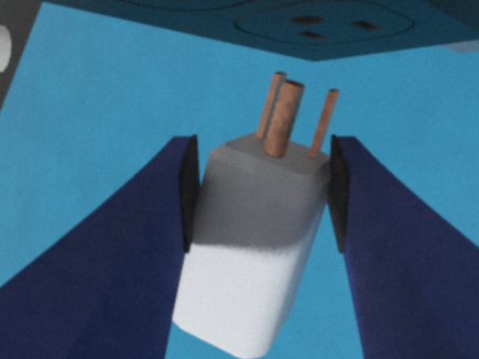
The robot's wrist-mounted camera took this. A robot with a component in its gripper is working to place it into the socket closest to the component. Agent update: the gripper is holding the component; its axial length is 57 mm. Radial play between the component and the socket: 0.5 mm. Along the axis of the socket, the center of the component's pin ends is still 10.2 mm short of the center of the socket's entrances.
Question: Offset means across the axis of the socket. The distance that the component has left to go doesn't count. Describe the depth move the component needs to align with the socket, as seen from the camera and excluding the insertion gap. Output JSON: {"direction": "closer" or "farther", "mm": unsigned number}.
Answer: {"direction": "closer", "mm": 6}
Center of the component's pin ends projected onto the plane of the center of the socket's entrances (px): (301, 33)
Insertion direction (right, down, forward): [0.00, -1.00, 0.04]
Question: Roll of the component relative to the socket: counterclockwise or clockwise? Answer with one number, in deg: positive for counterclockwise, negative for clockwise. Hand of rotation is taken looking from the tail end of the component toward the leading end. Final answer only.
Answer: -24
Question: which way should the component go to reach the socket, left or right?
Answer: right
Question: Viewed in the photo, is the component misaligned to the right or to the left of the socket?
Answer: Left
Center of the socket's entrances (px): (324, 26)
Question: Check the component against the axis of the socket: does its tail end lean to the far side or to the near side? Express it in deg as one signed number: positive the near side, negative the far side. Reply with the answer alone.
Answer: -13
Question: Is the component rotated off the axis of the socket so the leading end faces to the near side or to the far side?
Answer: Near side
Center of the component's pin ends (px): (302, 81)
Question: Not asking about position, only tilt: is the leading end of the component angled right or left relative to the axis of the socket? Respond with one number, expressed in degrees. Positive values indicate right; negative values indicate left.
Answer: 17
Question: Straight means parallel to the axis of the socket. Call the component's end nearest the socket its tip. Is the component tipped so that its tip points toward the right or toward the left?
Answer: Its tip points toward the right.
